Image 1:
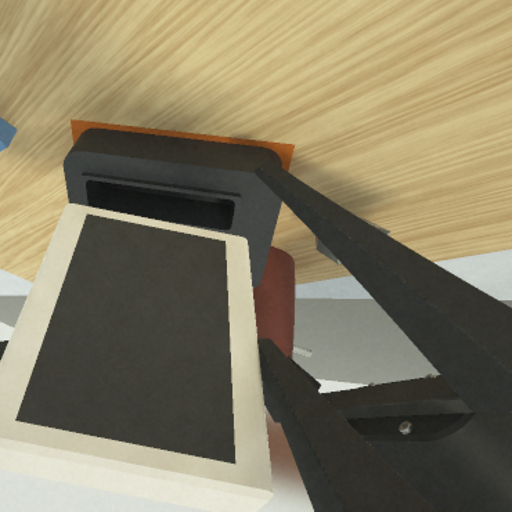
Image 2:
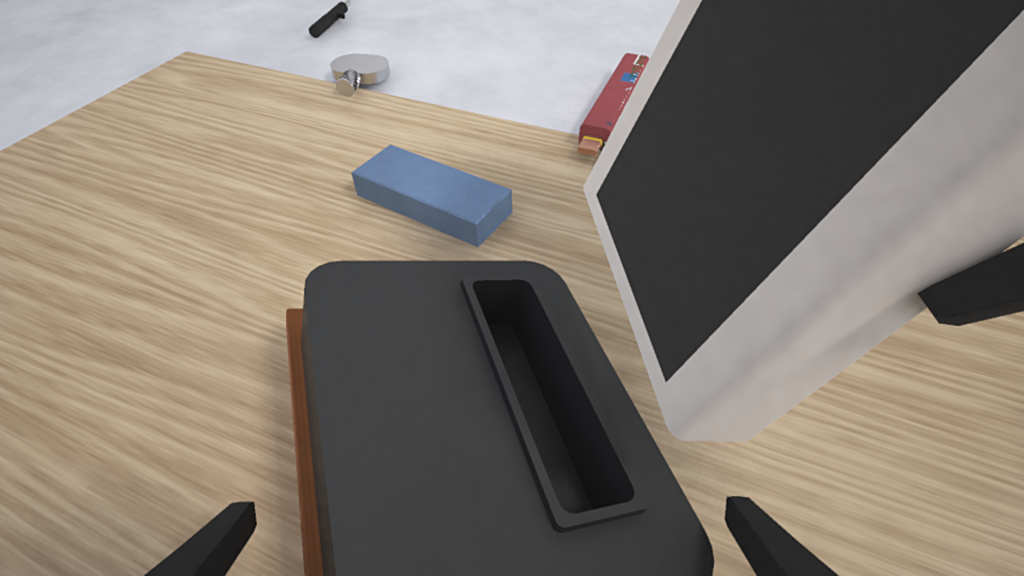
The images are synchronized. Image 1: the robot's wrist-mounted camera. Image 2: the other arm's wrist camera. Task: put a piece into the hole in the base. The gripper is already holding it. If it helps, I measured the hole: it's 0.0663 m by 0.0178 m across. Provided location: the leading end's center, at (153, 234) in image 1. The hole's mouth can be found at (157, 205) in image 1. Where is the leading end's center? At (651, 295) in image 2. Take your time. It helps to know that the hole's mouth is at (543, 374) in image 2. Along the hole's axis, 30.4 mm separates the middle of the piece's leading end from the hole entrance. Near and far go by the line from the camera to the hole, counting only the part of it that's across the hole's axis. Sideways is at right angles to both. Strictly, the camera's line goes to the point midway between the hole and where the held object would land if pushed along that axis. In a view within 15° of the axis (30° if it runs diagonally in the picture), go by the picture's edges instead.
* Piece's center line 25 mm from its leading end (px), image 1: (145, 290)
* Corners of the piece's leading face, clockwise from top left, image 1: (69, 203), (244, 237), (232, 263), (68, 231)
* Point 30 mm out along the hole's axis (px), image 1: (142, 254)
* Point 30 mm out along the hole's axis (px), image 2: (589, 282)
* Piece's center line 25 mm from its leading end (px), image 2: (720, 204)
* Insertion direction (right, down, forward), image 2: [-0.27, 0.72, 0.63]
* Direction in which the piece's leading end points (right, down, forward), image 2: [-0.30, 0.65, 0.70]
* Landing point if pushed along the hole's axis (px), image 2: (595, 385)
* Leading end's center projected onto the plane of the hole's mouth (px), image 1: (168, 184)
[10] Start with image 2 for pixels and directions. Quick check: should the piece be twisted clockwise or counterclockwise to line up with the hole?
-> counterclockwise
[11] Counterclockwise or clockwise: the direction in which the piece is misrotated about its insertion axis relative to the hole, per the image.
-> clockwise
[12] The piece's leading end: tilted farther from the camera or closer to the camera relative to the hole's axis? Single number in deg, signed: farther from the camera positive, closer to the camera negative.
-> 4
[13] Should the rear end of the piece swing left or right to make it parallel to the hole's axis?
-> Left
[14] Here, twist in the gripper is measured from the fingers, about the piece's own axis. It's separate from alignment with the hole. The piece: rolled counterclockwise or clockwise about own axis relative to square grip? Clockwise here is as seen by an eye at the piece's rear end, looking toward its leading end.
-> Clockwise
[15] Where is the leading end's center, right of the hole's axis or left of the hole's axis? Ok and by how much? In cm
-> 1.2 cm right
